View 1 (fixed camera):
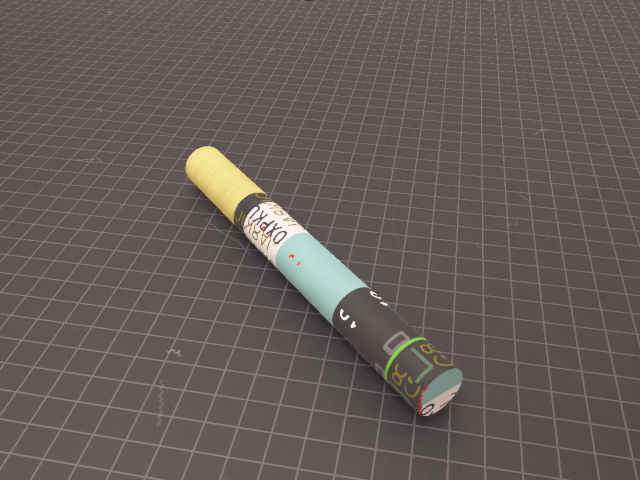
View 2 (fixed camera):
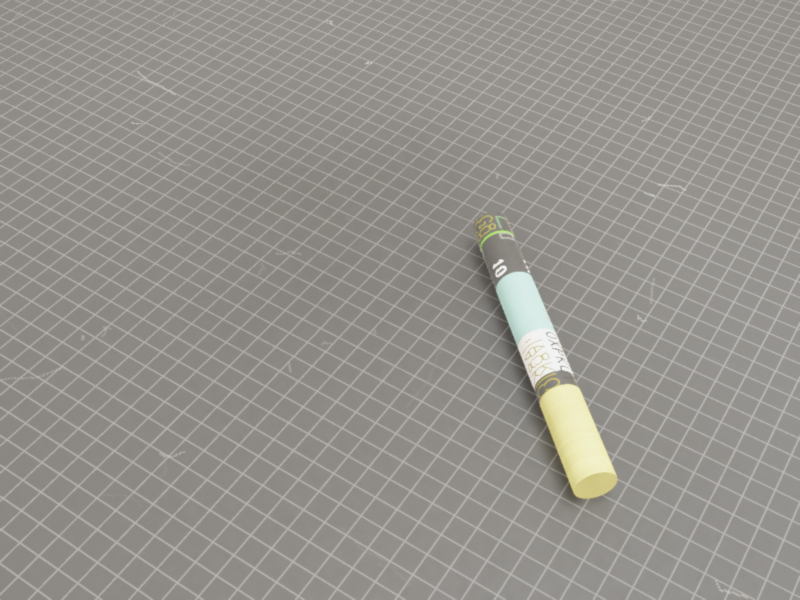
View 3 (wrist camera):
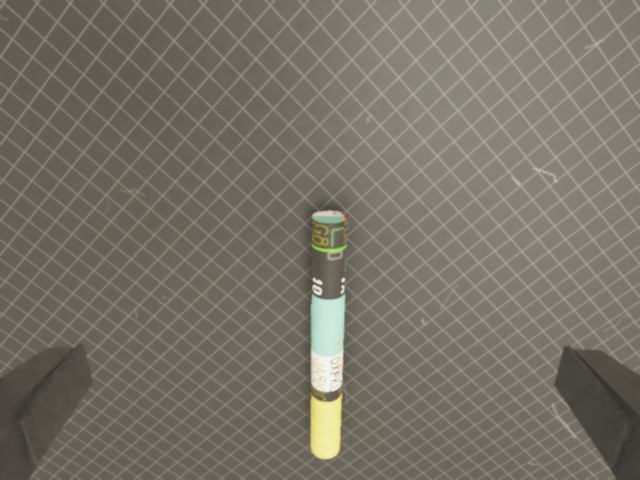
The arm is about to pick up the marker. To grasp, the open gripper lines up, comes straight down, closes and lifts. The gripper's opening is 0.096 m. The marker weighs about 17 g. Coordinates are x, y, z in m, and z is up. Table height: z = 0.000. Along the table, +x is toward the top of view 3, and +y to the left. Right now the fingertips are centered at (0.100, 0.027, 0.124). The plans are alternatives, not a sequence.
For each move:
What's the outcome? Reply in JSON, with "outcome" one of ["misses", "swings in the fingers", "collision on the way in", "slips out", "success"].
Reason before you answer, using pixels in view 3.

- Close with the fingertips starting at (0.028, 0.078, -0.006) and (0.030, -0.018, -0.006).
Open fingertips: (227, 315) and (408, 312)
Their height above the table: -0.006 m
Way in: a finger hits the table at (411, 310).
Answer: {"outcome": "collision on the way in"}

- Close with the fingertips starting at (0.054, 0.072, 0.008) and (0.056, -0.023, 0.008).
Open fingertips: (228, 283) and (429, 280)
Their height above the table: 0.008 m
Way in: clear.
The fingers overlap it by 0.008 m from their tips.
Width at the pads: 0.016 m
Once gripped, the pads press on it about 5° from head-on.
Weight: about 17 g
Center of mass: (327, 346), 0.037 m horizontally from the middle of where it's gripped
The pads can hold that.
Answer: {"outcome": "success"}

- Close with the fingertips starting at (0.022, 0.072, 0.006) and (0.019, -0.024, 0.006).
Open fingertips: (235, 338) and (422, 342)
Their height above the table: 0.006 m
Way in: clear.
The fingers overlap it by 0.010 m from their tips.
Width at the pads: 0.015 m
Once gripped, the pads press on it head-on.
Weight: about 17 g
Center of mass: (327, 346), 0.002 m horizontally from the middle of where it's gripped
The pads can hold that.
Answer: {"outcome": "success"}

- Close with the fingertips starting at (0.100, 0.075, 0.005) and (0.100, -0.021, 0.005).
Open fingertips: (215, 190) and (431, 191)
Their height above the table: 0.005 m
Way in: clear.
Between the pads: nothing. They close 0.006 m to the side of it.
Answer: {"outcome": "misses"}

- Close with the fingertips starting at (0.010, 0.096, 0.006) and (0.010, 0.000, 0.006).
Open fingertips: (190, 356) and (374, 357)
Their height above the table: 0.006 m
Way in: clear.
The fingers overlap it by 0.010 m from their tips.
Width at the pads: 0.017 m
Once gripped, the pads press on it head-on.
Weight: about 17 g
Center of mass: (327, 346), 0.009 m horizontally from the middle of where it's gripped
The pads can hold that.
Answer: {"outcome": "success"}
